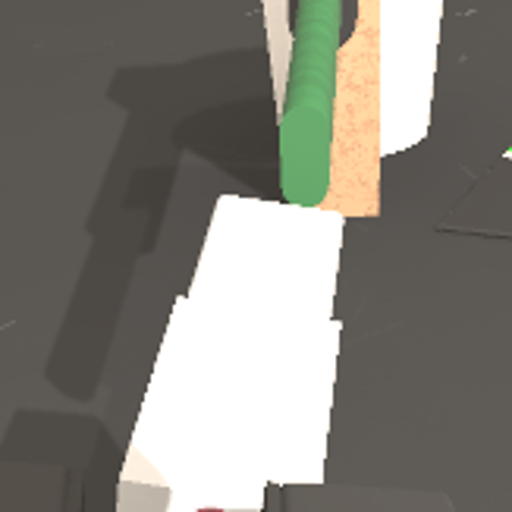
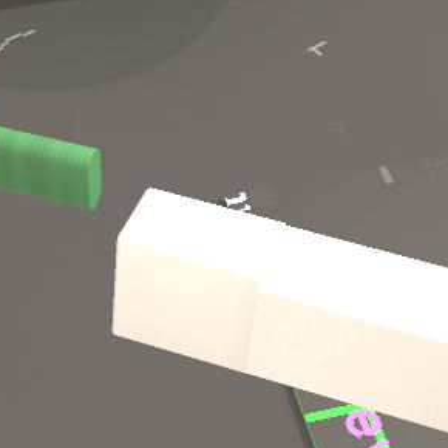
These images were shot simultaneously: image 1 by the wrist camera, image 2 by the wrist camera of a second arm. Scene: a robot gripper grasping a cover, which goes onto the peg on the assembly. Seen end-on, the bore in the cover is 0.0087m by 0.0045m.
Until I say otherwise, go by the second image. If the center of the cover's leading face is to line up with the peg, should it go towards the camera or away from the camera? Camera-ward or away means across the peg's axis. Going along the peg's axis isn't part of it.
Towards
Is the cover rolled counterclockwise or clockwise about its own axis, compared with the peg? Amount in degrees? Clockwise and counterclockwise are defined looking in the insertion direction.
Clockwise, 11°
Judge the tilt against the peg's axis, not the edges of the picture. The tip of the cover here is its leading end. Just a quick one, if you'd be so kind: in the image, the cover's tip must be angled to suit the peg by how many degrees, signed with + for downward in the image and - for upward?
+2°
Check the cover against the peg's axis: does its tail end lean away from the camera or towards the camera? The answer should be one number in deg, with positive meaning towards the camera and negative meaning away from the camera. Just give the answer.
+1
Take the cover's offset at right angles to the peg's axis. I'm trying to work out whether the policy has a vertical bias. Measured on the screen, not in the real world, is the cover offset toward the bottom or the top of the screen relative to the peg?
Bottom
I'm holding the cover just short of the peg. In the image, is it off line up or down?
down
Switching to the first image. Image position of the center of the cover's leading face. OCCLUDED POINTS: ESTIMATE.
(268, 287)
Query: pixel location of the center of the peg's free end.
(304, 158)
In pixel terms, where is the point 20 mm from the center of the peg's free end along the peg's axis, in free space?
(293, 265)
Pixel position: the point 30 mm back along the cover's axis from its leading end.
(224, 492)
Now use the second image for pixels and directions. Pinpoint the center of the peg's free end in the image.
(94, 180)
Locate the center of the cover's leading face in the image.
(129, 260)
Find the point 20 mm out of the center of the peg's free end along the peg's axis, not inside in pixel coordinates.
(274, 221)
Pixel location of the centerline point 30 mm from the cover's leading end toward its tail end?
(396, 335)
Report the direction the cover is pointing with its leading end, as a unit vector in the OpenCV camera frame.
[-0.94, -0.24, 0.25]
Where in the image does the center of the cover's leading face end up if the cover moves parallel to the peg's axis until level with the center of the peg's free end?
(89, 250)
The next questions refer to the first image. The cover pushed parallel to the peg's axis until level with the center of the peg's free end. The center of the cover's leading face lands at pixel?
(271, 262)
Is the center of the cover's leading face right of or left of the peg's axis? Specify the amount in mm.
Left, 1.6 mm
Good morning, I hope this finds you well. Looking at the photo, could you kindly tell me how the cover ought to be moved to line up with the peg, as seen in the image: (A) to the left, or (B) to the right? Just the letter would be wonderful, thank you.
B
